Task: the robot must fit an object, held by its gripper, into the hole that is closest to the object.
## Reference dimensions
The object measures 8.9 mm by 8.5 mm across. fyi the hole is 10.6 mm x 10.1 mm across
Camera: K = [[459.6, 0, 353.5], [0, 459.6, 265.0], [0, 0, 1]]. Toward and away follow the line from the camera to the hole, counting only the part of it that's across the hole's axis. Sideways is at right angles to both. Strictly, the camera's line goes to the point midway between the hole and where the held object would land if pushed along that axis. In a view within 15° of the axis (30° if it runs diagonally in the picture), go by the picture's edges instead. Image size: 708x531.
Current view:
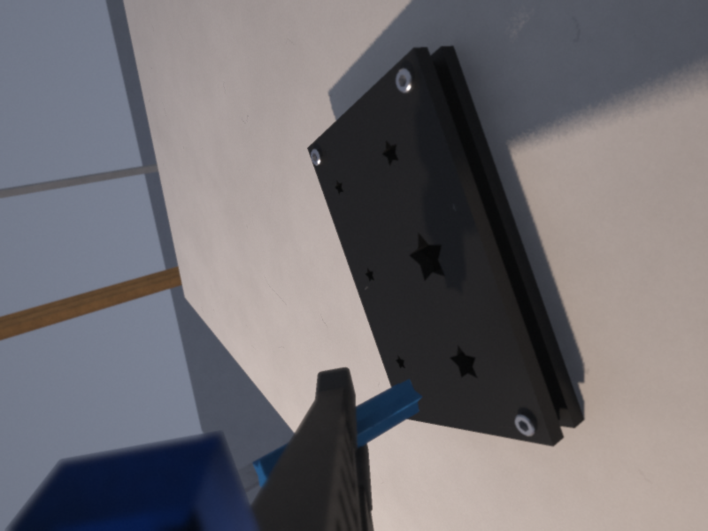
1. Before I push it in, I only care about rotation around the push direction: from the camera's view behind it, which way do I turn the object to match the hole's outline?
Counterclockwise
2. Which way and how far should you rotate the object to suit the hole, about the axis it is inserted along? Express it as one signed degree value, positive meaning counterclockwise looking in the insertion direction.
+21°
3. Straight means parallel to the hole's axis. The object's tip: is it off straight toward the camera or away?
Away, by 2°.
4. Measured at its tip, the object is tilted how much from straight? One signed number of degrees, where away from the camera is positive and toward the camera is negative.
+2°
